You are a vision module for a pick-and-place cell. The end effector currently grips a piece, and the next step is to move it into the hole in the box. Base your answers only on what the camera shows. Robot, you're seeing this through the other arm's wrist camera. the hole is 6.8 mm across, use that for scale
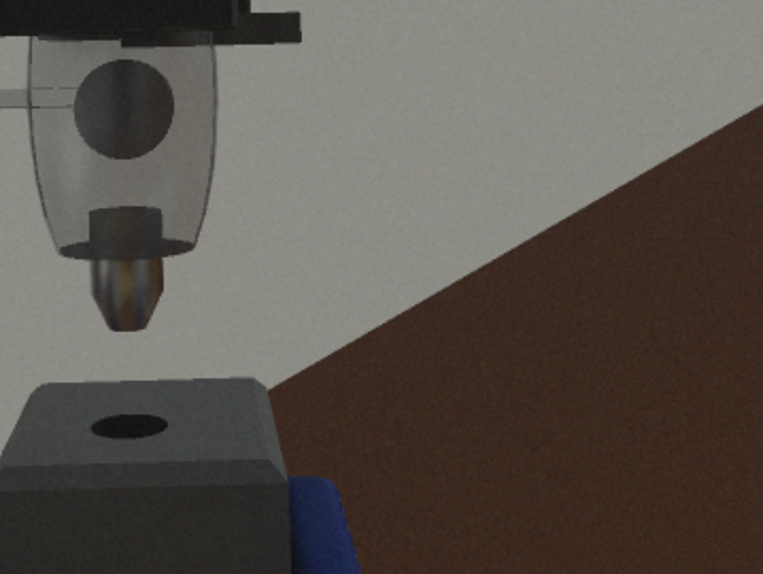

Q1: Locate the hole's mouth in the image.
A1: (129, 426)
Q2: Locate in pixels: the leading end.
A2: (127, 327)
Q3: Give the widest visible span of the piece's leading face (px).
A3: 38 px
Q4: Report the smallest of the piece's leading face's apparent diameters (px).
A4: 9 px
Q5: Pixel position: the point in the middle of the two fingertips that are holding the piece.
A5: (127, 34)
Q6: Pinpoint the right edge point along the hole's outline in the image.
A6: (168, 424)
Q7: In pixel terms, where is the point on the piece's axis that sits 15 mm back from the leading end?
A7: (123, 140)
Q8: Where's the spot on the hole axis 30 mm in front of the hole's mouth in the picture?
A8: (122, 80)
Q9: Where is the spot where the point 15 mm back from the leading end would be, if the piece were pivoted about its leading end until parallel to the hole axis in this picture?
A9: (123, 140)
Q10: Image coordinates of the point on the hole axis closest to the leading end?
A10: (126, 305)
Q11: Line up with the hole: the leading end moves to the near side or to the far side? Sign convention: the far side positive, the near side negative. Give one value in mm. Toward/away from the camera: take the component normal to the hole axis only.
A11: 8
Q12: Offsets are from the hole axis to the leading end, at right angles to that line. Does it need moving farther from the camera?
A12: Yes.
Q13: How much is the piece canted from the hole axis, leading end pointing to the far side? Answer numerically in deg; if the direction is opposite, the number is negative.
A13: 0
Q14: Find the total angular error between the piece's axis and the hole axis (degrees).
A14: 0 deg
